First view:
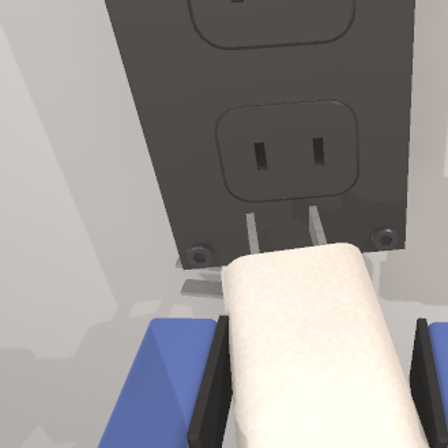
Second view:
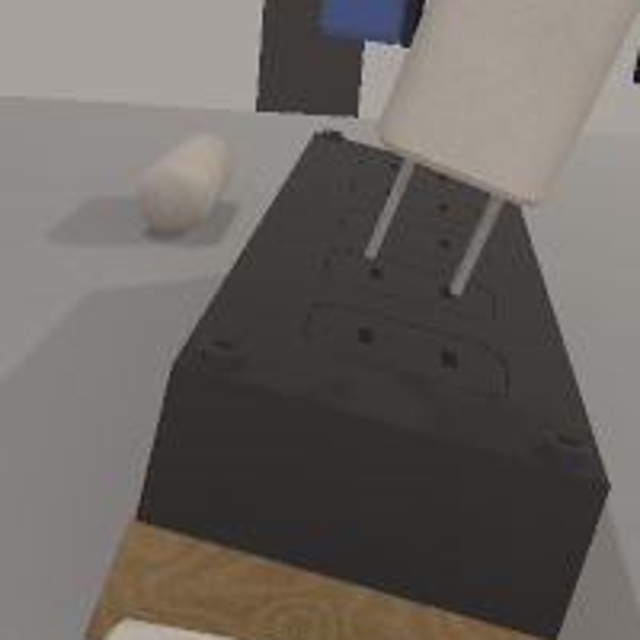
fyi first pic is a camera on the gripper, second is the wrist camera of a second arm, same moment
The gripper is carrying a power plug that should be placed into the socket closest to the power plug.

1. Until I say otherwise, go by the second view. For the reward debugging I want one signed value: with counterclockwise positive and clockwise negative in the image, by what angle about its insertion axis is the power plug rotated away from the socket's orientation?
-4°

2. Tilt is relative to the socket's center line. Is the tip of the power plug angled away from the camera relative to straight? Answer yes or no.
yes

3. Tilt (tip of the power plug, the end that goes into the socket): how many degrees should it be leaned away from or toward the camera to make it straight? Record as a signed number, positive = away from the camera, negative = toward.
-4°

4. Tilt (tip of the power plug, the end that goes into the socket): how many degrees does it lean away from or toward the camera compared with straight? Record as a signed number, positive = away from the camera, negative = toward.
4°

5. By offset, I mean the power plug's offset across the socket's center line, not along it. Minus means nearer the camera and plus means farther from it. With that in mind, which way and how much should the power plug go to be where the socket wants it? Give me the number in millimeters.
+8 mm

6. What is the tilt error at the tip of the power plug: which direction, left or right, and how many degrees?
Left, 7°

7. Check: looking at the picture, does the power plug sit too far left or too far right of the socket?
Too far left

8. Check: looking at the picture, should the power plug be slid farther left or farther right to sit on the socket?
Farther right

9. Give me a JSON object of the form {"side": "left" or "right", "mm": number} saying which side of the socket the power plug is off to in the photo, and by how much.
{"side": "left", "mm": 2}
